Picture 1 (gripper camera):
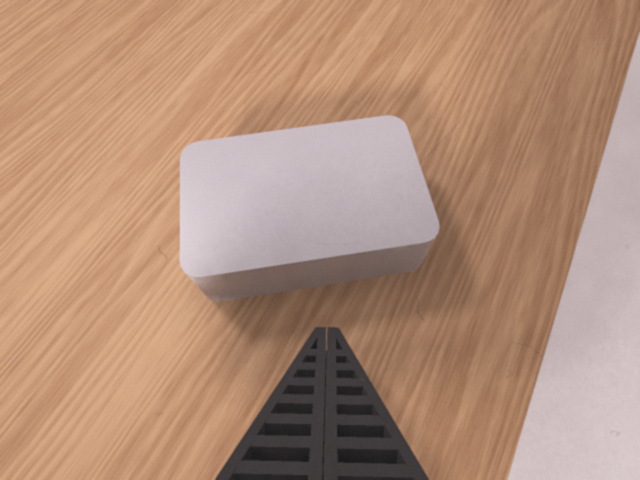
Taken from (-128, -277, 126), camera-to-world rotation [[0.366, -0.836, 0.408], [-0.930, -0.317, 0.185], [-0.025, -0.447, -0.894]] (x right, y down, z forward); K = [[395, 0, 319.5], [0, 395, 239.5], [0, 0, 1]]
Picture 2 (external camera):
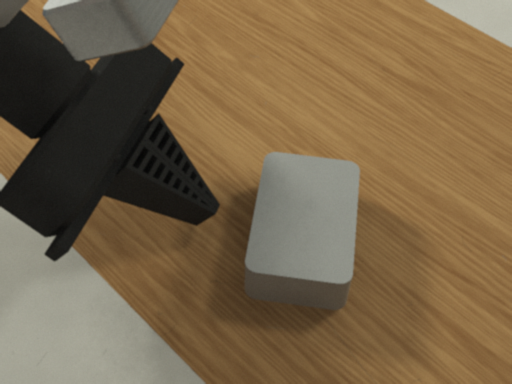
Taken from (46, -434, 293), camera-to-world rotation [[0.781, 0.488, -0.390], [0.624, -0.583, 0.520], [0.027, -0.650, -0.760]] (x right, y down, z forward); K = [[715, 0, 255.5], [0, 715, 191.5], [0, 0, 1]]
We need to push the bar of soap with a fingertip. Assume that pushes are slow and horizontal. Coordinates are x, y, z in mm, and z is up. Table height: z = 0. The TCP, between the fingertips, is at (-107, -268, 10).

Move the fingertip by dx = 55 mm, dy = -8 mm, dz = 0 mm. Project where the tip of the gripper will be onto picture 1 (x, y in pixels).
(406, 205)

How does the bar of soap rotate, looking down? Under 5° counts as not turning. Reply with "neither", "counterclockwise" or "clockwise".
counterclockwise

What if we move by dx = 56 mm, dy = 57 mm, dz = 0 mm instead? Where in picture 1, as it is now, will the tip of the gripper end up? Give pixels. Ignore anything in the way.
(238, 151)

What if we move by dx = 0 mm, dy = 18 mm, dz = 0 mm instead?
(271, 329)

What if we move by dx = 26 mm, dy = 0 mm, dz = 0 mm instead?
(356, 273)

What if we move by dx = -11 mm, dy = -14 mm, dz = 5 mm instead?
(362, 409)

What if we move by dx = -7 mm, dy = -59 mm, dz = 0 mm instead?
(534, 465)
